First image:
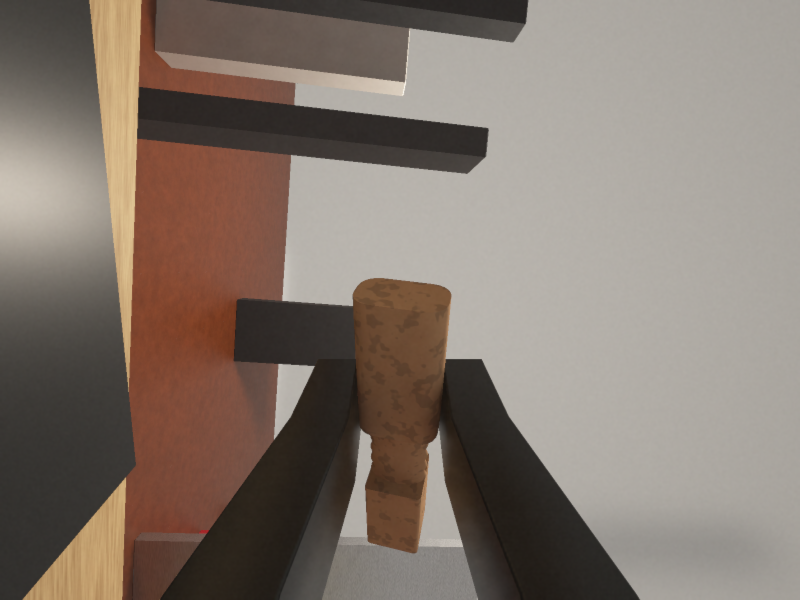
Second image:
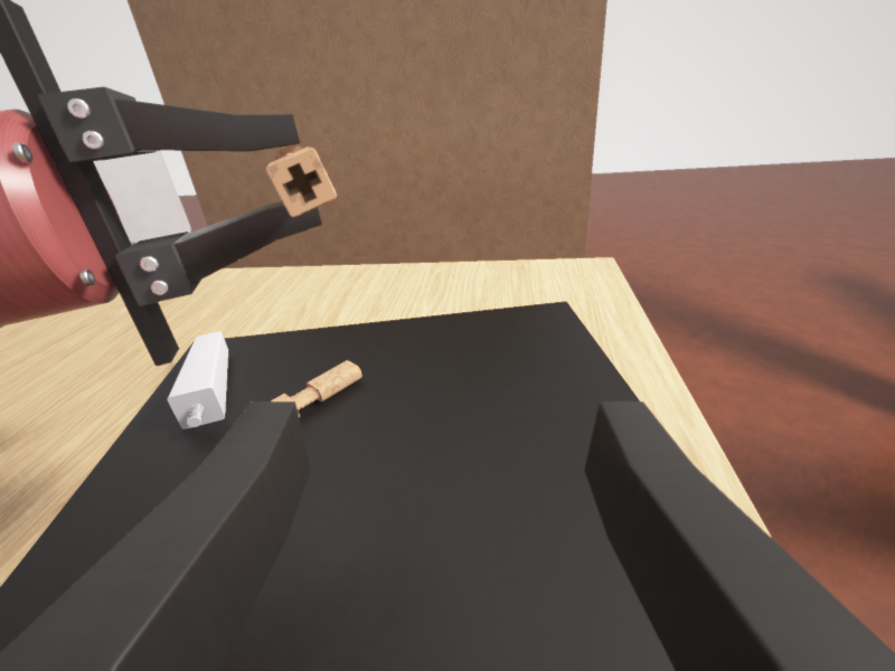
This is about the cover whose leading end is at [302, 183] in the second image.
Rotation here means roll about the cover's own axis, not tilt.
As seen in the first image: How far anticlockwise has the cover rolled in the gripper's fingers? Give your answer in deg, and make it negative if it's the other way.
-13
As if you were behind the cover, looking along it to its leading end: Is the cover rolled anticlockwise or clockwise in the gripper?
Clockwise
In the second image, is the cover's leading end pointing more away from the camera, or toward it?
Toward
